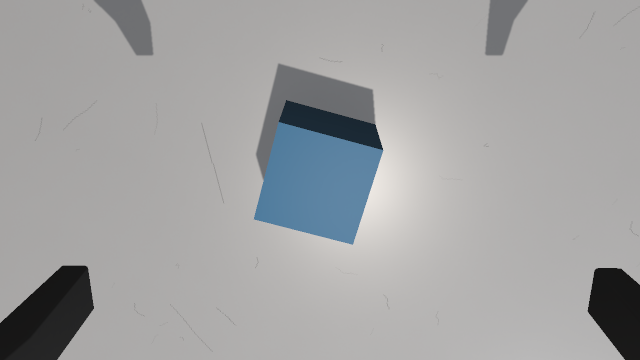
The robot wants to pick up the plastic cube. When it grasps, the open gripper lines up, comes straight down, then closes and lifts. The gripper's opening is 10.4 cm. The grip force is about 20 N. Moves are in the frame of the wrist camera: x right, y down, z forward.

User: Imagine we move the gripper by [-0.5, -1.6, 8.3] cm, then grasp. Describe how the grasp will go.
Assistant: It's held firmly, and lifts cleanly.

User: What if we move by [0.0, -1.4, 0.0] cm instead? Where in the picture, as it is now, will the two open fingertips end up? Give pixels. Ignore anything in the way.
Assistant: [91, 221] and [590, 222]

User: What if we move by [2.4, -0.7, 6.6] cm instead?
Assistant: [244, 228] and [569, 230]
